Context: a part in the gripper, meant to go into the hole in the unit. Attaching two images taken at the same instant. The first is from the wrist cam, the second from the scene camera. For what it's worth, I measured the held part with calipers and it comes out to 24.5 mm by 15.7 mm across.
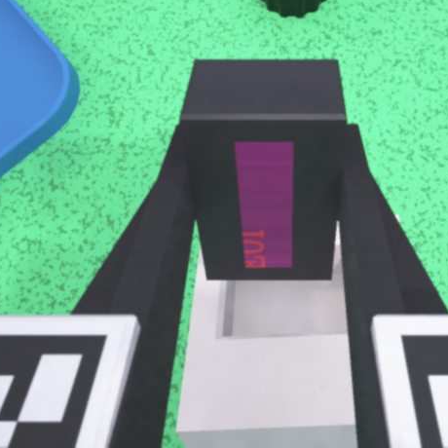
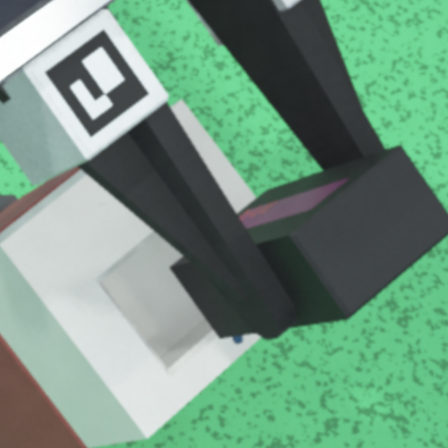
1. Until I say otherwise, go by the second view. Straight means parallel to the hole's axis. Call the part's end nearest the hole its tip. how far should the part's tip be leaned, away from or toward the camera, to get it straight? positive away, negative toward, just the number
-3°
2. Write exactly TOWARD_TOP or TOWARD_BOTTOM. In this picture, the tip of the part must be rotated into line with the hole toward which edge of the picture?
TOWARD_BOTTOM
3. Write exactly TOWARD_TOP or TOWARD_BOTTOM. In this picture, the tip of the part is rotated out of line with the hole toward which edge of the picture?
TOWARD_TOP
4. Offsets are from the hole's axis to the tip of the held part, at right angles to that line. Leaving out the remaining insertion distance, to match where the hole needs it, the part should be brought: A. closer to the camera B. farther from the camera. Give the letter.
A
